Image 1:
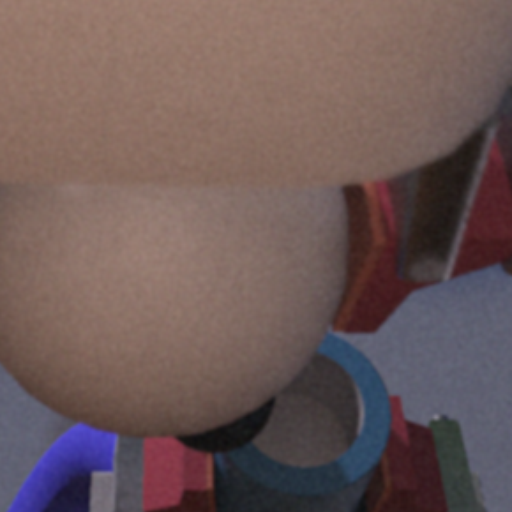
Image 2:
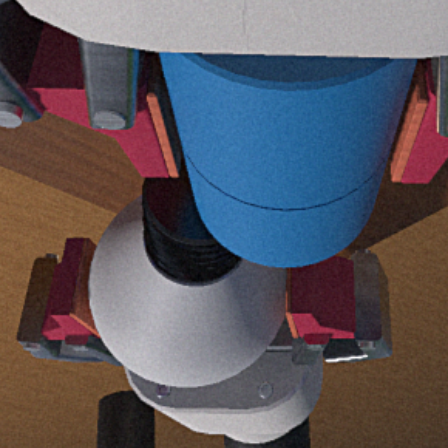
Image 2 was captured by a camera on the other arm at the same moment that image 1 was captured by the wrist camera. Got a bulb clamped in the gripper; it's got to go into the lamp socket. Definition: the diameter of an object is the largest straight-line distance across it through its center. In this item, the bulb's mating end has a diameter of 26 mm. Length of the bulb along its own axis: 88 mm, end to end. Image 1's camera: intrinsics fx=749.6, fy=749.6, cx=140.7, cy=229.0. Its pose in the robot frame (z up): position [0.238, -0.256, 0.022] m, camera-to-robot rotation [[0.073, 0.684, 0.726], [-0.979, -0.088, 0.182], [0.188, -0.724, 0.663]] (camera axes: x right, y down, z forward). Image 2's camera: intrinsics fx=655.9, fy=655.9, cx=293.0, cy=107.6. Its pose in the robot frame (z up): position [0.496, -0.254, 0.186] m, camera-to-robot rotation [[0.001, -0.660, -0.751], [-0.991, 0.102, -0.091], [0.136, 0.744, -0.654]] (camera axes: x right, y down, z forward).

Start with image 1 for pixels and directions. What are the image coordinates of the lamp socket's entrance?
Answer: (299, 404)
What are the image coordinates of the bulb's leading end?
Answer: (215, 397)
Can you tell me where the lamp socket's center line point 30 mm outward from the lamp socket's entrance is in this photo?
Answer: (311, 341)
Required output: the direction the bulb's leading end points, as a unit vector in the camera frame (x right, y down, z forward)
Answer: [0.24, 0.57, 0.79]
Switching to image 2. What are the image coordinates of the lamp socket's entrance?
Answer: (285, 179)
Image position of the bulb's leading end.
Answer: (202, 187)
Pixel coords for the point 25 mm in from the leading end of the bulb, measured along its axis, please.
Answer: (197, 233)
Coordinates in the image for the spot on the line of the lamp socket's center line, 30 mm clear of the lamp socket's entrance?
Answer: (284, 234)
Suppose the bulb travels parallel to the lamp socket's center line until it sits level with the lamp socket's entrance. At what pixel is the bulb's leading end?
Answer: (200, 179)
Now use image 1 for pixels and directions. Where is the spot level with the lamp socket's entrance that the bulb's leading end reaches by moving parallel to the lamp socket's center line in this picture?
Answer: (216, 403)
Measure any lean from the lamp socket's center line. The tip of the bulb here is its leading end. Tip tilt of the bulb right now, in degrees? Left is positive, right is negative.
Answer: -8°
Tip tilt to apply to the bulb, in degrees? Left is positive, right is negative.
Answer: +8°
